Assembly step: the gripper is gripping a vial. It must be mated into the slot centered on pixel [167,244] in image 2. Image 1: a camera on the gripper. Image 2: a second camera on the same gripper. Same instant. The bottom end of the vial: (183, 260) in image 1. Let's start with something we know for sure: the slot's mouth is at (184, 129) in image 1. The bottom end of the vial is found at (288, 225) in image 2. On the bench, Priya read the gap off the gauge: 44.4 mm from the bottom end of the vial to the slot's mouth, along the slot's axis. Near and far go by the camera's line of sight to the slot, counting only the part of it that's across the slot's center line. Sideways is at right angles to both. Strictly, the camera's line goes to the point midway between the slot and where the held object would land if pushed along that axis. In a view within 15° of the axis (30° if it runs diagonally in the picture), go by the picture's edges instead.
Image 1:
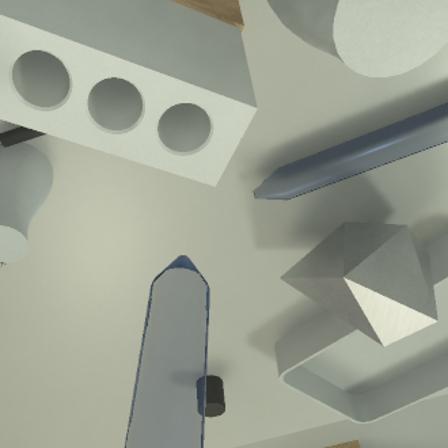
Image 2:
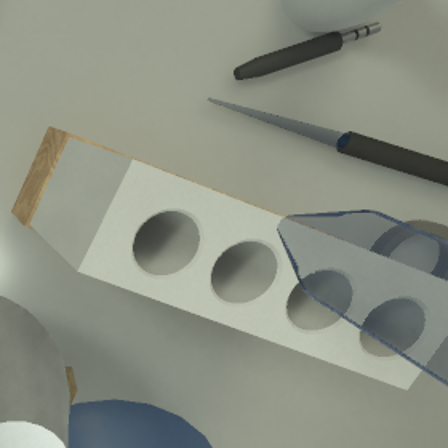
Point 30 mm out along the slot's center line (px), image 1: (188, 187)
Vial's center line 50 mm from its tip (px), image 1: (170, 387)
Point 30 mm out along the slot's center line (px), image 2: (226, 279)
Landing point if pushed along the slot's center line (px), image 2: (182, 185)
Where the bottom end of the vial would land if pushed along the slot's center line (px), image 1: (178, 170)
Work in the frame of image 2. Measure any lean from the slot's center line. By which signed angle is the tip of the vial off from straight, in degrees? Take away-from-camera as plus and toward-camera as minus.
-9°
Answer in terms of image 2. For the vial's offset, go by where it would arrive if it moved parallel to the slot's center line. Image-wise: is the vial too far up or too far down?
Too far up
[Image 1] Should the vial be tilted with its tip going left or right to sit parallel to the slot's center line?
Left
